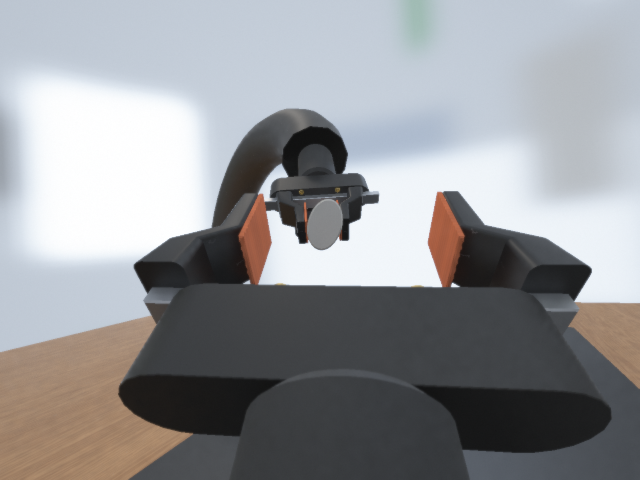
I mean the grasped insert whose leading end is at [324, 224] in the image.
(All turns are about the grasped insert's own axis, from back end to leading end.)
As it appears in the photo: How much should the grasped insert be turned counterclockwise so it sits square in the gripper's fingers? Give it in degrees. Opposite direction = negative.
17.9
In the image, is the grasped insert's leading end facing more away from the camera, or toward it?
Toward
